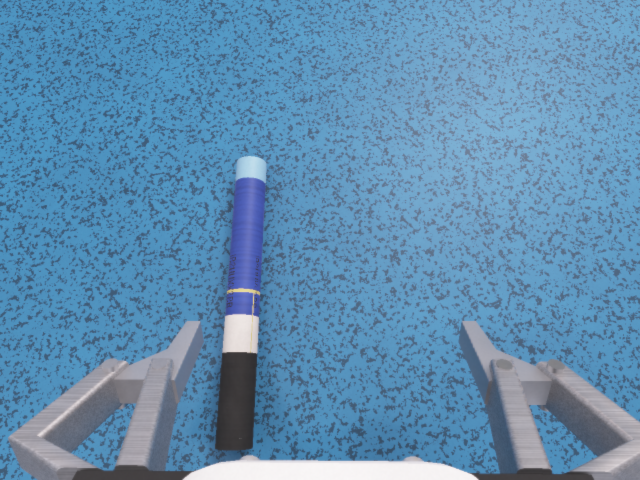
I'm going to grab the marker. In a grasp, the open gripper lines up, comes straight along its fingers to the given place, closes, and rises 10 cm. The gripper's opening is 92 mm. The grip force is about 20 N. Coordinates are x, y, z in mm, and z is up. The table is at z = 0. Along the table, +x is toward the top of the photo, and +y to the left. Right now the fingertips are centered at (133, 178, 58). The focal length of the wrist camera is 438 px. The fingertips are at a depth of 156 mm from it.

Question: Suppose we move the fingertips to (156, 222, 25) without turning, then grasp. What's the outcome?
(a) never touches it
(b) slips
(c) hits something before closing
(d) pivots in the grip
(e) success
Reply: a

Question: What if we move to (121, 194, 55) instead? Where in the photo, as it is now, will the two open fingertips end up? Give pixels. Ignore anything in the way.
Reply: (158, 366) and (417, 367)
